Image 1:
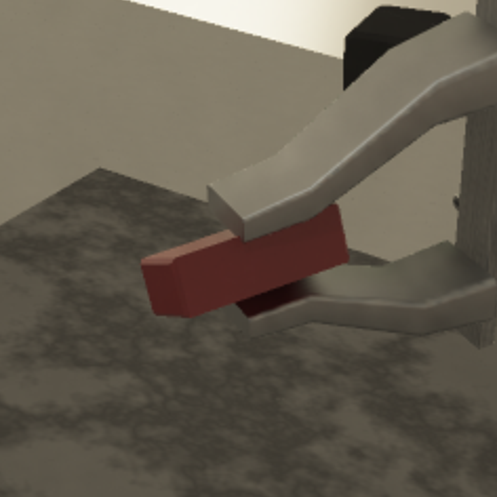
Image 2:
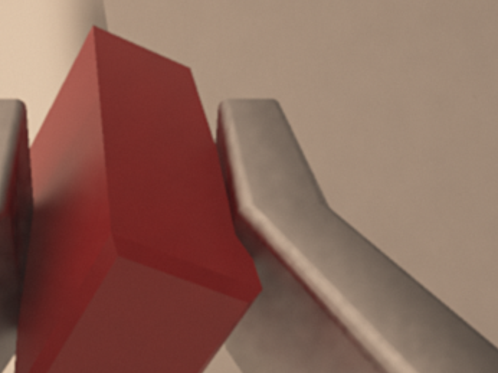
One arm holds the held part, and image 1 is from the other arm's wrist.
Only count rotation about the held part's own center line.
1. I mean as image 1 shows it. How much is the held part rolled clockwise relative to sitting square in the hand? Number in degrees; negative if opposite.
-27

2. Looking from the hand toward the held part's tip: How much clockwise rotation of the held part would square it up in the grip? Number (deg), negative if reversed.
-27

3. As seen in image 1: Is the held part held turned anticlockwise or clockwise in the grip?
Anticlockwise
